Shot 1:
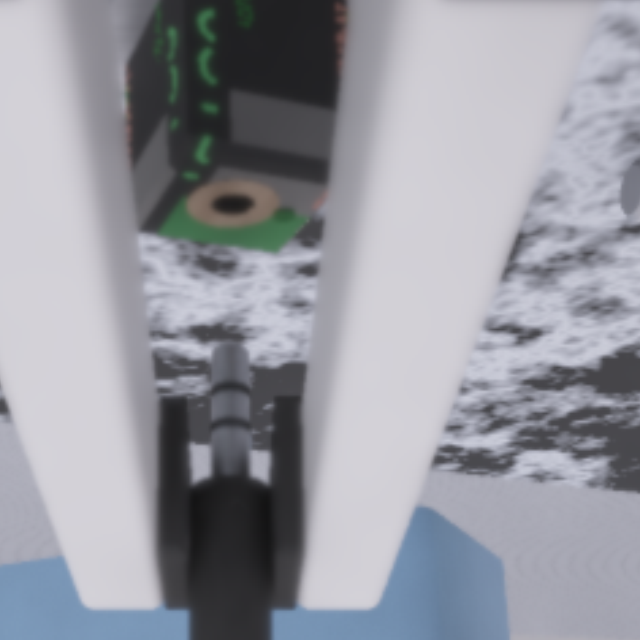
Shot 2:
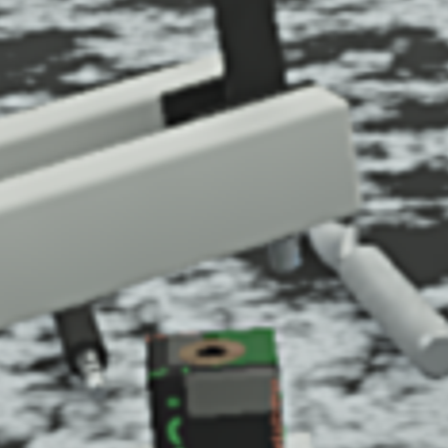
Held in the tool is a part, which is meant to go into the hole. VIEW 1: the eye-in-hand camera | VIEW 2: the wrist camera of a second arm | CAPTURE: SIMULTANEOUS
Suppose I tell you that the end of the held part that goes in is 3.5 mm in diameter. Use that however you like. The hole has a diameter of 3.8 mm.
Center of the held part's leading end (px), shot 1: [230, 348]
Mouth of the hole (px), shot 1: [233, 204]
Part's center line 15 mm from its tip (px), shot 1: [230, 500]
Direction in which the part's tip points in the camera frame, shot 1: [0.00, -0.94, 0.34]
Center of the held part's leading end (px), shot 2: [286, 267]
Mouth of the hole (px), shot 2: [211, 352]
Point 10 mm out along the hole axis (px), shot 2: [205, 273]
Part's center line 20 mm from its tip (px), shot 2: [260, 109]
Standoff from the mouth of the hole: 9 mm
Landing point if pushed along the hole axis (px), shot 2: [290, 336]
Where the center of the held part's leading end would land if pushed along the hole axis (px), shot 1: [227, 258]

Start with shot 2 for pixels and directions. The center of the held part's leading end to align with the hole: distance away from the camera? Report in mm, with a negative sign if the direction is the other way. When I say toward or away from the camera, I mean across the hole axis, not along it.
-3

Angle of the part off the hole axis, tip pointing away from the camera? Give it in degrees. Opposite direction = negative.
4.4

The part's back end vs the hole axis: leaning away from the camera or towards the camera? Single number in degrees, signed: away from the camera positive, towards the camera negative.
-4.4

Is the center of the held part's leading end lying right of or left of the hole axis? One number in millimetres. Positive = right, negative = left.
10

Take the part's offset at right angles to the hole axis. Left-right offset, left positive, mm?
-10 mm

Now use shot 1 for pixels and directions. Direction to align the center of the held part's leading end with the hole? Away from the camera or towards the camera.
Towards

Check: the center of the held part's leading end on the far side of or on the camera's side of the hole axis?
Far side
